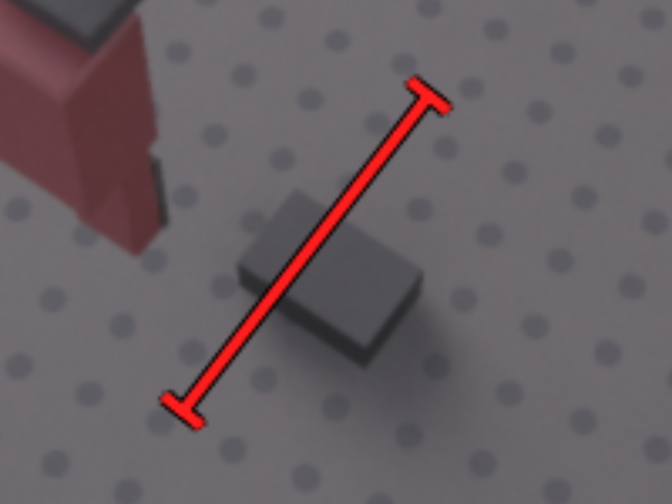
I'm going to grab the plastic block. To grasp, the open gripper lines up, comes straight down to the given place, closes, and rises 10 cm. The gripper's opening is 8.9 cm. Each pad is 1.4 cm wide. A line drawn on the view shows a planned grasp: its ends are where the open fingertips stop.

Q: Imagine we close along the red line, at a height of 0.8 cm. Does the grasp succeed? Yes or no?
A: Yes
